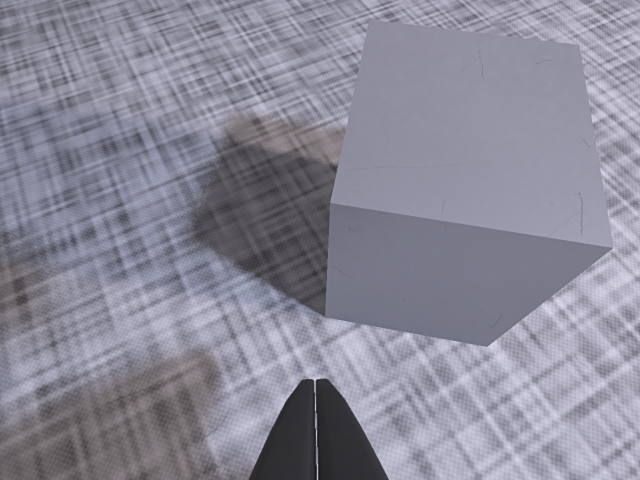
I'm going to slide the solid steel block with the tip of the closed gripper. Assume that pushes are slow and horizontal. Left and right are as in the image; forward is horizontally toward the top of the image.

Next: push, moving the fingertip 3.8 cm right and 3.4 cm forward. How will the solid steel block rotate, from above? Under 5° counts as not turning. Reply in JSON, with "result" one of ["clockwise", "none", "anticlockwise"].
{"result": "anticlockwise"}

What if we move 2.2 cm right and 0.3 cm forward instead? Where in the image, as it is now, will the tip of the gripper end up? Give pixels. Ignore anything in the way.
(411, 373)

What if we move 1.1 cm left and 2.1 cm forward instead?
(272, 298)
